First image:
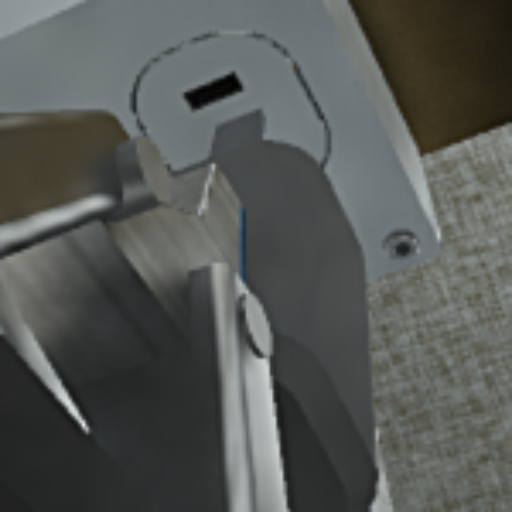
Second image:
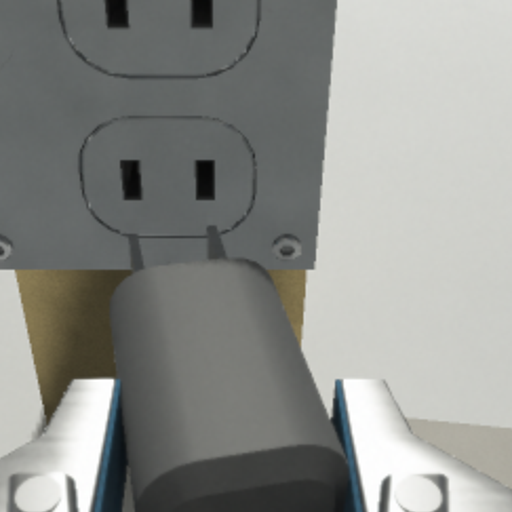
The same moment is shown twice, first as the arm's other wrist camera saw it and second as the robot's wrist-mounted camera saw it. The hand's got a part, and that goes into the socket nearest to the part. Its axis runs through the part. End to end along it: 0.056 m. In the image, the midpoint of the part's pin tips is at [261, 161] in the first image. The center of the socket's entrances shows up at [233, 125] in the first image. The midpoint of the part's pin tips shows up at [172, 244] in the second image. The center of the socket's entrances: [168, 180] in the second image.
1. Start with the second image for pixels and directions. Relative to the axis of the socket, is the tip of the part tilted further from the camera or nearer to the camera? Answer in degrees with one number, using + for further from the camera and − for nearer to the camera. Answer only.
2

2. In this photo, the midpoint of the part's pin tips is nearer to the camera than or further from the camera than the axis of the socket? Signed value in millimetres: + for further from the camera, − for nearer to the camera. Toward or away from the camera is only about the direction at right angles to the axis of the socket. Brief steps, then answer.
The second image: tip at [172, 244], socket at [168, 180]
The first image: tip at [261, 161], socket at [233, 125]
Let g be the gap along the axis, d the offset away from the second image's camera, and s the offset to the right in the second image
s ≈ 1.9 mm
In the second image it looks 10.2 mm out along the axis: 0.52 g + 0.86 d - 0.01 s = 10.2
In the first image it looks 4.8 mm out along the axis: 0.57 g - 0.24 d - 0.78 s = 4.8
Solving: g = 12.8 mm, d = 4.2 mm
=> 4.2

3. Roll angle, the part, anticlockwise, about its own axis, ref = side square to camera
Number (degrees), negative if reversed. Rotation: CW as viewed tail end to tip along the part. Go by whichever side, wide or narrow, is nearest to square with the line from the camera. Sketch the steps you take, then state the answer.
Across its tip, its midline runs from [129, 249] to [215, 239]
Square to the camera, that would run from [130, 255] to [215, 234]
So it's rolled about 9° clockwise
=> -9

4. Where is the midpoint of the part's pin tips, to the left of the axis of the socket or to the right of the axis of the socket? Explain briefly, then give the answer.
Tip at [172, 244], socket at [168, 180]
Gap along the axis ≈ 12.7 mm
Pushed straight in, it lands at [177, 203]
Its miss has a component of 11.0 px to the right
Scale that way ≈ 5.77 px/mm
Offset = 11.0 / 5.77 = 1.9 mm
=> right

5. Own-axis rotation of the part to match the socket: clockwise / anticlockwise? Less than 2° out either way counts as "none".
none

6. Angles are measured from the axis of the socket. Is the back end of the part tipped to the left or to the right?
right
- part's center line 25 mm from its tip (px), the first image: [248, 264]
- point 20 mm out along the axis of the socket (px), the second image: [160, 248]
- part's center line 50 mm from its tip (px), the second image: [237, 491]
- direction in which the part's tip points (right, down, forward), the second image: [-0.20, -0.59, 0.79]
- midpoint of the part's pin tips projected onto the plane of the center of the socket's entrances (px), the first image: [258, 106]

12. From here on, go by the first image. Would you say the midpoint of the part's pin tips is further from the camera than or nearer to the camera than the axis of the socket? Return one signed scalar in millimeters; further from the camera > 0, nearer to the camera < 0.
-3.0

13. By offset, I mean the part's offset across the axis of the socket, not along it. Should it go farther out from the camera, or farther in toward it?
Farther out from the camera, 3.0 mm.
